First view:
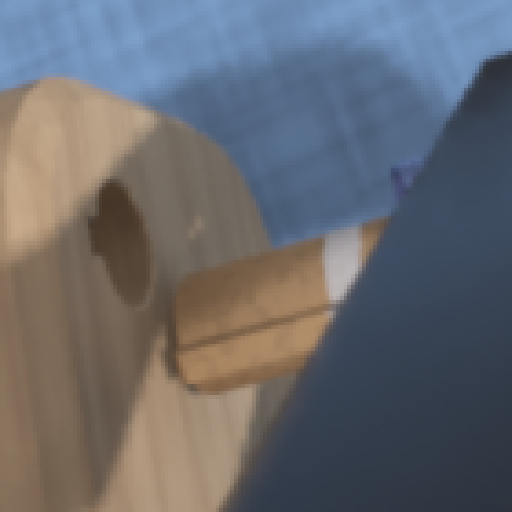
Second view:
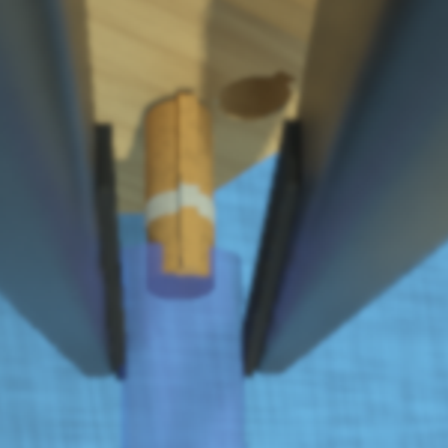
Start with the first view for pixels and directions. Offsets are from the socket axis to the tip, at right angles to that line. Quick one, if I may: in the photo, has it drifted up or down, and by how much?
Down, 6.0 mm
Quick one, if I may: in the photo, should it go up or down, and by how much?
Up, 6.0 mm
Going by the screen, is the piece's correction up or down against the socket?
The correction is up on the screen.
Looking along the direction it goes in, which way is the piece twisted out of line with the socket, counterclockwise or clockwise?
It's twisted 27° counterclockwise out of line.
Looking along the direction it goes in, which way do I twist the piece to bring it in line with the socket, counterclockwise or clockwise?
Twist it 27° clockwise.
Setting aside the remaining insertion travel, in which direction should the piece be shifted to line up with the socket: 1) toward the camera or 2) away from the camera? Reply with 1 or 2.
1
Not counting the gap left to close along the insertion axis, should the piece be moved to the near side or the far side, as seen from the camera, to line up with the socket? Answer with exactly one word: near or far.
near
